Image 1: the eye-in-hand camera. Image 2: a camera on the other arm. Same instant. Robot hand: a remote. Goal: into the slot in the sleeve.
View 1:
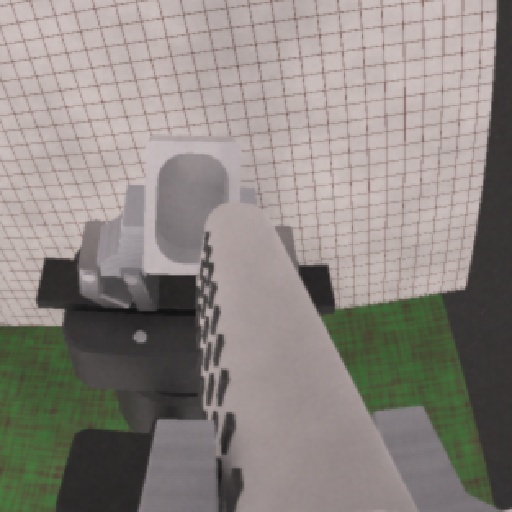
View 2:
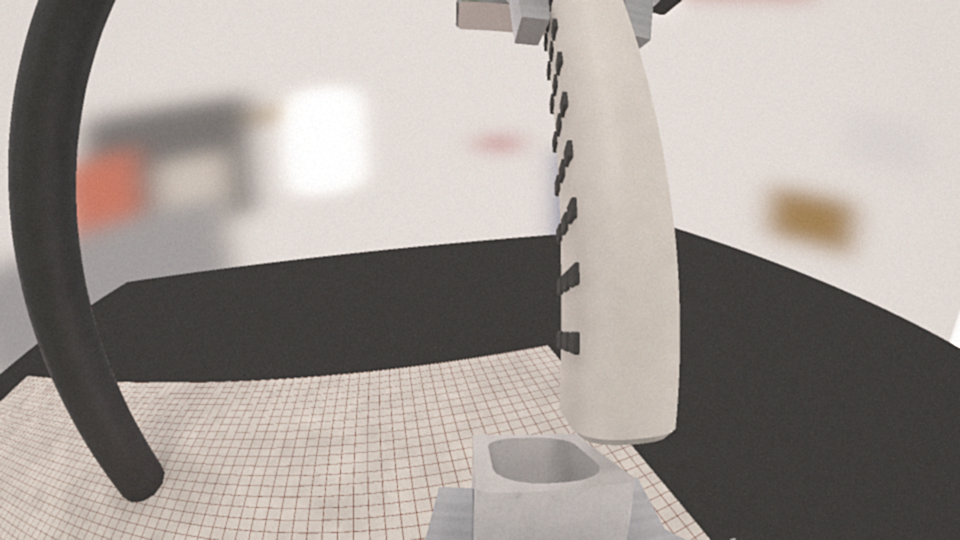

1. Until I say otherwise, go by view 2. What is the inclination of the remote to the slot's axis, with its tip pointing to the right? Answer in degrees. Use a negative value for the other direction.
0

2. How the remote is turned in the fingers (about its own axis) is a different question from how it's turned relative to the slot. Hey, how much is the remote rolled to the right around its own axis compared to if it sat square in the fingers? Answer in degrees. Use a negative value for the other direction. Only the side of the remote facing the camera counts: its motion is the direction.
-6
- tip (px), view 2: [611, 422]
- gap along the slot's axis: 9.7 mm
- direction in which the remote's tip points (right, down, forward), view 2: [-0.02, 0.99, -0.16]
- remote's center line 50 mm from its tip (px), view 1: [251, 328]

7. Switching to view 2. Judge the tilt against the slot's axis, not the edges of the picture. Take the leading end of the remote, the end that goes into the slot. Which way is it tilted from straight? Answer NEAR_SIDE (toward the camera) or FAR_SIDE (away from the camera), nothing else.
FAR_SIDE

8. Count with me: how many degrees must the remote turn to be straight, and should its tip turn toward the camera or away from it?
3 degrees, toward the camera.
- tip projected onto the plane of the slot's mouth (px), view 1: [230, 245]
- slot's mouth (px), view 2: [539, 455]

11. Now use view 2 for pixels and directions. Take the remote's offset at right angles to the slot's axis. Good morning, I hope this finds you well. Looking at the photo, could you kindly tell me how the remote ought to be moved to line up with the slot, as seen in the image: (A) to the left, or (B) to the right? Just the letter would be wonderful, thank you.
A

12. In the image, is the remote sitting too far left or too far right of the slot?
Right
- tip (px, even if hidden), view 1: [233, 253]
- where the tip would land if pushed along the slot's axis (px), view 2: [607, 466]
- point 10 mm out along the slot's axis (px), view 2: [541, 414]

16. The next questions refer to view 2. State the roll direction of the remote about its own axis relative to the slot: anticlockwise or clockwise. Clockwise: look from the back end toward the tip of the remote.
clockwise

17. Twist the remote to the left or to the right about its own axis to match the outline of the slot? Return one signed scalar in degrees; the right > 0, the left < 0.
+6
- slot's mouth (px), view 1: [192, 209]
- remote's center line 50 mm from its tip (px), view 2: [607, 185]

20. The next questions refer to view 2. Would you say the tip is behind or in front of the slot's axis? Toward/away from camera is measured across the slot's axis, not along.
in front

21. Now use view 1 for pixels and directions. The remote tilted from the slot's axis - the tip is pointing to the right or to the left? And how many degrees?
right, 1 degree
